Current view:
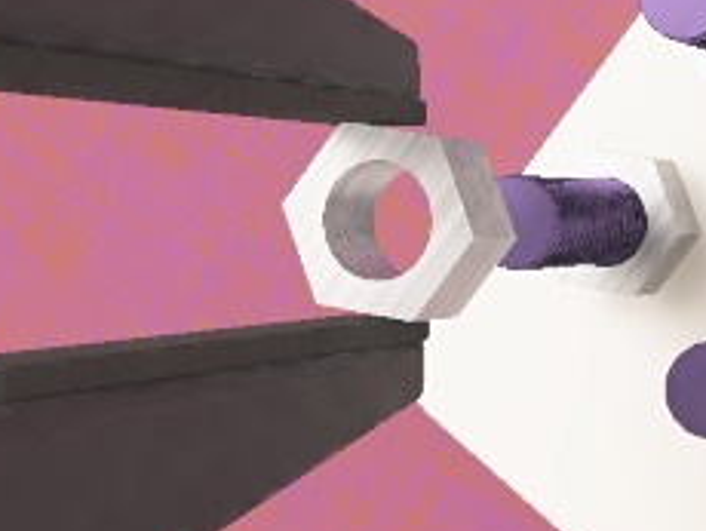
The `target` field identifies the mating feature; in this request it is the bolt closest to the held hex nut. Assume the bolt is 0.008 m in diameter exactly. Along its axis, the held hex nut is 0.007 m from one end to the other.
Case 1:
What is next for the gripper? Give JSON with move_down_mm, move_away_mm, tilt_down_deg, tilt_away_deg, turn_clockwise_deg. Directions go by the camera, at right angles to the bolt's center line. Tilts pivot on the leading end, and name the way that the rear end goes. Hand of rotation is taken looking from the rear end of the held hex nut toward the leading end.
{"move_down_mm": 0.1, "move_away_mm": -0.7, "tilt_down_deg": 1, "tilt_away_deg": -1, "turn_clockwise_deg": 0}
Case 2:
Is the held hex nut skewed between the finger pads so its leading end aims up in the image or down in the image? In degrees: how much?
down, 1°
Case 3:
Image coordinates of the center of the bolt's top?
(512, 222)
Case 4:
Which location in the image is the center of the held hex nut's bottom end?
(426, 222)
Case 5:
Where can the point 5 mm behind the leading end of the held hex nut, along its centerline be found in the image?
(390, 221)
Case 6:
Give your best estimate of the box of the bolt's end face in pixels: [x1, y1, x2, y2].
[468, 174, 557, 270]
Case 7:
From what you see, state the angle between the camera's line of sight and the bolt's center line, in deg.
25°
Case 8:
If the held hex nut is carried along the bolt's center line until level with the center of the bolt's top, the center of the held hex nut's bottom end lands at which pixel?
(504, 221)
